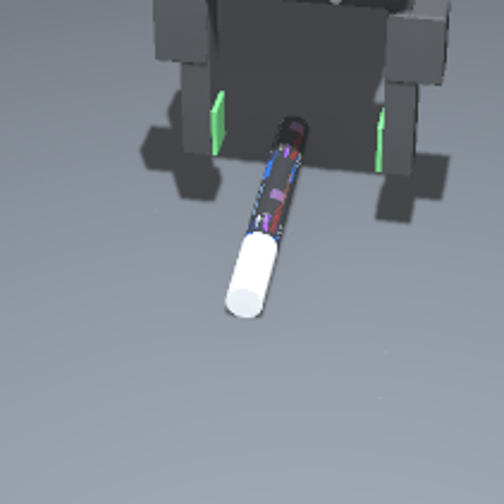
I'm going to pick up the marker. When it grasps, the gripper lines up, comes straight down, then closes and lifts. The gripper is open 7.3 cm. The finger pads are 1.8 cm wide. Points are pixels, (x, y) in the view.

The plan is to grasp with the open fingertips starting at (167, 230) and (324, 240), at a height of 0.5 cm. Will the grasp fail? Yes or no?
No
